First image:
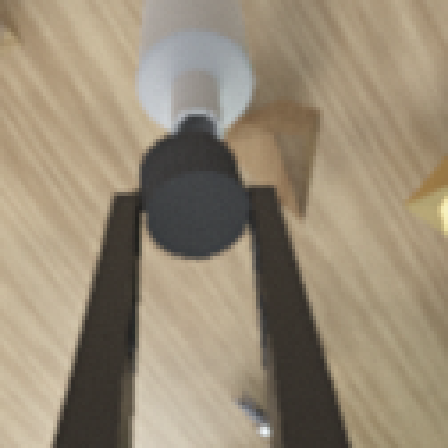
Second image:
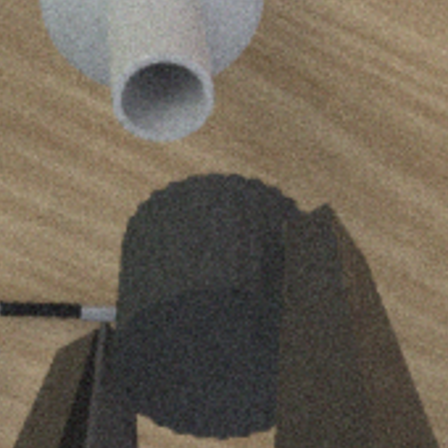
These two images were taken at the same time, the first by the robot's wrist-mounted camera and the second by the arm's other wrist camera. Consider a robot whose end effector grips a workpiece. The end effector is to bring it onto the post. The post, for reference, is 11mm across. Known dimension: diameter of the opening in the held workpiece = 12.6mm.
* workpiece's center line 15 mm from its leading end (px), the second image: (218, 363)
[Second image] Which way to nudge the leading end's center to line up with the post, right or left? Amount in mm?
left, 3.7 mm
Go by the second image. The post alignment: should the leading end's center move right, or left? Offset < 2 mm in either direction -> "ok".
left
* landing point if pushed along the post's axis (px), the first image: (186, 114)
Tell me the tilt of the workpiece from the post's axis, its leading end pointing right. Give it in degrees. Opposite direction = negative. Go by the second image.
5
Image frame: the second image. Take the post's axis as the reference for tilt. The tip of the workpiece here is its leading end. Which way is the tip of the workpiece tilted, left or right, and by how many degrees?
Right, 5 degrees
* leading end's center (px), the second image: (218, 249)
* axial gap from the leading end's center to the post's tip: 23.5 mm
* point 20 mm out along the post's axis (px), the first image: (199, 182)
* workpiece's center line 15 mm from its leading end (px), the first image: (198, 215)
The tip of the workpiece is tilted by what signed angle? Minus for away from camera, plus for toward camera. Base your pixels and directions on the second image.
+3°
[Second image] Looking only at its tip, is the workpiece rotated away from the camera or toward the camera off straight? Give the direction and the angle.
Toward the camera, 3°
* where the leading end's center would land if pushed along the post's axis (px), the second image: (200, 118)
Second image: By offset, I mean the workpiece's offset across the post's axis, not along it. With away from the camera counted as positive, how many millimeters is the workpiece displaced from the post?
3.0 mm
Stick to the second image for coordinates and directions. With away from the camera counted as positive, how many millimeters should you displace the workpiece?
-3.0 mm
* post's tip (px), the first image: (197, 132)
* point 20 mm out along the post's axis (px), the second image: (174, 206)
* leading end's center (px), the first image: (187, 172)
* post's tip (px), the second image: (163, 99)
